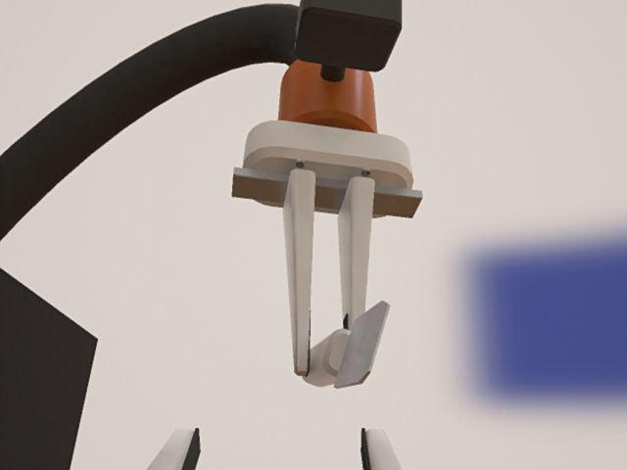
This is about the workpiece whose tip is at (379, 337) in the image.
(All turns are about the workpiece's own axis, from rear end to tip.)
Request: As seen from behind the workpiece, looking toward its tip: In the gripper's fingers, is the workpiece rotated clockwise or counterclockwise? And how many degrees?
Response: counterclockwise, 15°
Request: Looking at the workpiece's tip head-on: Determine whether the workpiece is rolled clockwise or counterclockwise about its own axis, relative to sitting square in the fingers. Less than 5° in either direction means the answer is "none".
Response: clockwise
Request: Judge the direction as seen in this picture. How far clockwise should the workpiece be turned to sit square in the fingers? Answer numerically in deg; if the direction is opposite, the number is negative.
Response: -15
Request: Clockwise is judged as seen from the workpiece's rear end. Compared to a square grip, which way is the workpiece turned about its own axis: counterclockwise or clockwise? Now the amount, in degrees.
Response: counterclockwise, 15°
